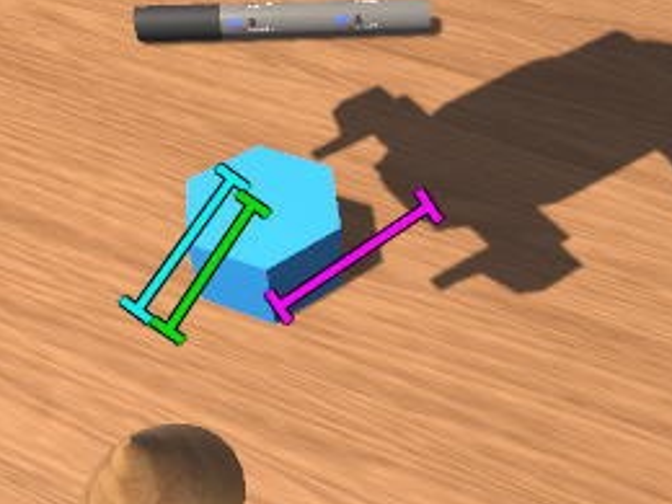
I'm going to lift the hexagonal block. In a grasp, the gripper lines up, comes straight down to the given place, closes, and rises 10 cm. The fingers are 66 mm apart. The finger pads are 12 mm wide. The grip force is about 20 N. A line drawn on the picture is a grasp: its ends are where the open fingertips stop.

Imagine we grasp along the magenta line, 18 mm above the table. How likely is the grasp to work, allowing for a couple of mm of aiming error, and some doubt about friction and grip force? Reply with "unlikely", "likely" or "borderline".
unlikely
